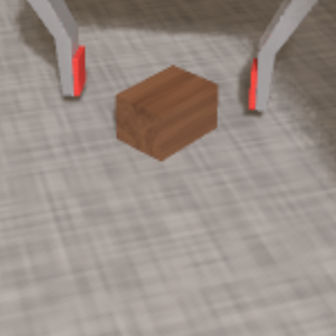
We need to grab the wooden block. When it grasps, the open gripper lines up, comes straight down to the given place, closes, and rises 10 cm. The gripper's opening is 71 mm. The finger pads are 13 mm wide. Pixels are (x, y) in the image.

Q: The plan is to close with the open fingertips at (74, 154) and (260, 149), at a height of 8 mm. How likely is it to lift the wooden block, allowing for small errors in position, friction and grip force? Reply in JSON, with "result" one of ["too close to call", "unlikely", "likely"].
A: {"result": "unlikely"}
